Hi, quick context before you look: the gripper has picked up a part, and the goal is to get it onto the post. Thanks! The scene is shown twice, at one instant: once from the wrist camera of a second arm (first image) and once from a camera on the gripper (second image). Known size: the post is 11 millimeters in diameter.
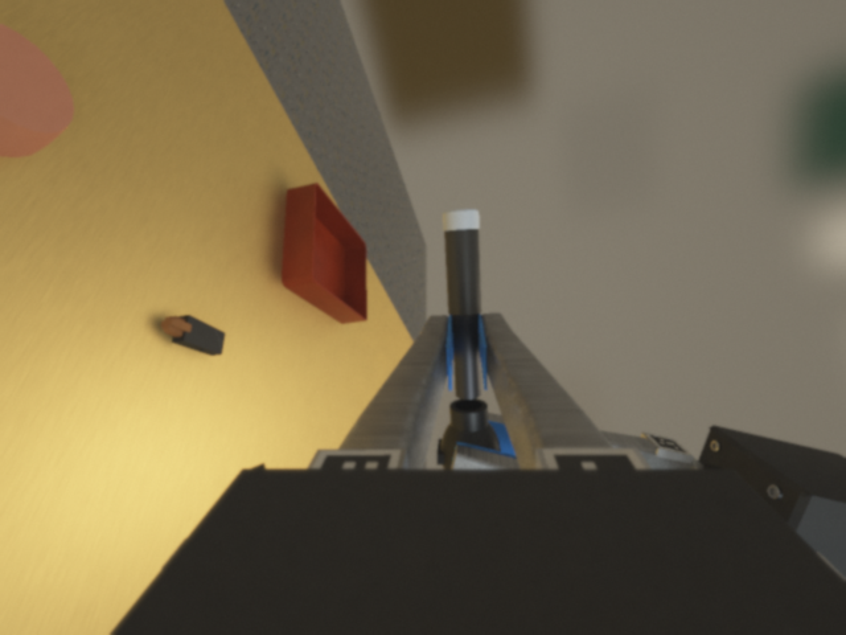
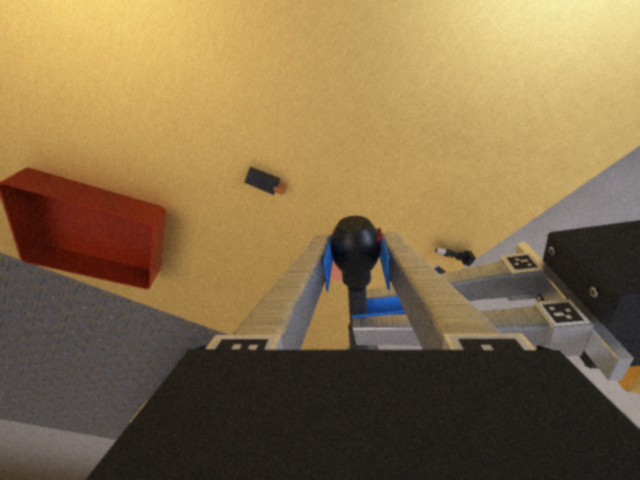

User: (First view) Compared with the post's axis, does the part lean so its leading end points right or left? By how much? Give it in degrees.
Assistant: 0 degrees
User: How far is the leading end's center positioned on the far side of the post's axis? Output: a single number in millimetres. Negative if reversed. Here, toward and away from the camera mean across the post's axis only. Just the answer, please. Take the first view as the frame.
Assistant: 0
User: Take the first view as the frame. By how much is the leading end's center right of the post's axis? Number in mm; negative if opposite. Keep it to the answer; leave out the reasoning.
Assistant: 0
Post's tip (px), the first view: [468, 394]
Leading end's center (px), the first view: [468, 404]
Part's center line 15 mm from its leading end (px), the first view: [469, 437]
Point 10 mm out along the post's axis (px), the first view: [468, 416]
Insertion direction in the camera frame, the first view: [-0.06, -0.98, -0.17]
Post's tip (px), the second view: [356, 285]
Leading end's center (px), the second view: [356, 279]
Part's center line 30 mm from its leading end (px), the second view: [354, 234]
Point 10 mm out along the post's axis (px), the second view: [356, 271]
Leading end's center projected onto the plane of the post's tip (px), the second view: [356, 285]
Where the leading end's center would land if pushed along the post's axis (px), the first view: [468, 394]
